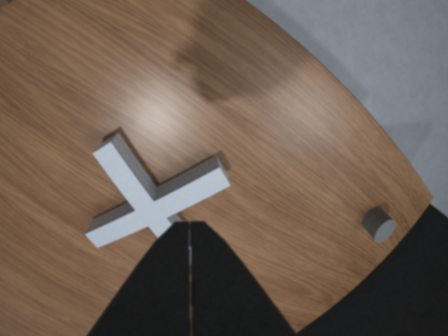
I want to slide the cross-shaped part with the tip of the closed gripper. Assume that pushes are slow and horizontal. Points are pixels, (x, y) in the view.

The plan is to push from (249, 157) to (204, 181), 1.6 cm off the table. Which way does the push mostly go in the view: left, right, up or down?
left

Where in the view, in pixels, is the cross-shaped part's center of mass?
(152, 206)

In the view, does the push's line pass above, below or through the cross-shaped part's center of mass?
Through it

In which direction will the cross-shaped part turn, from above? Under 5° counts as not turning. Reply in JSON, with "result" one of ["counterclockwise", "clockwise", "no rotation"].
{"result": "no rotation"}
